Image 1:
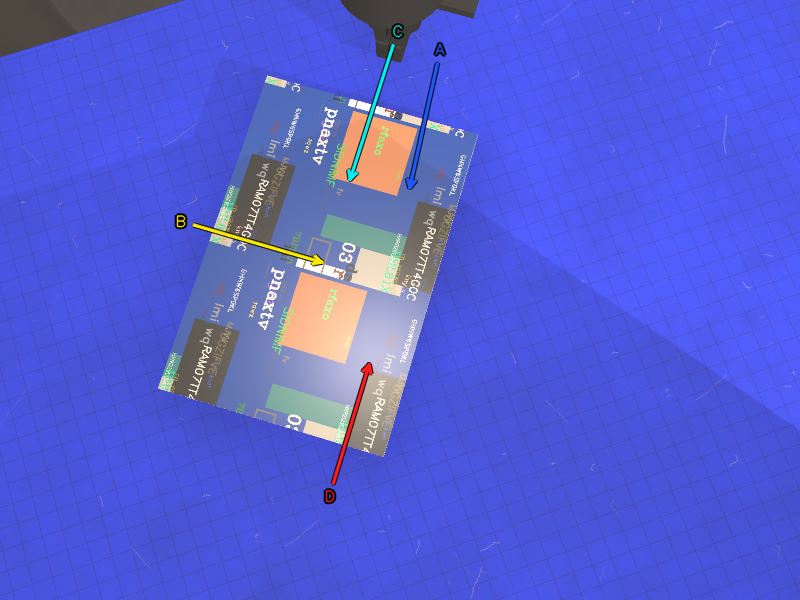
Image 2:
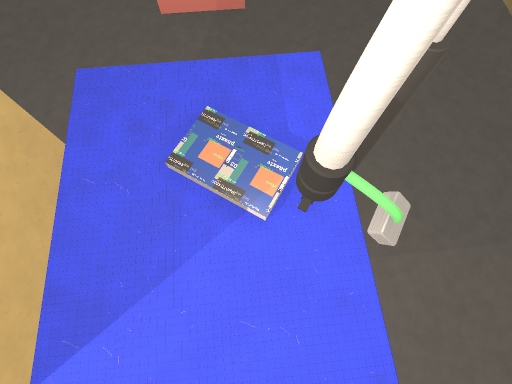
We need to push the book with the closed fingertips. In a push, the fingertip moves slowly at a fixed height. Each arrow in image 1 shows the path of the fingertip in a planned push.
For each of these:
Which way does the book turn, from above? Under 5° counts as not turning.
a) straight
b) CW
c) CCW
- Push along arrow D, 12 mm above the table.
c
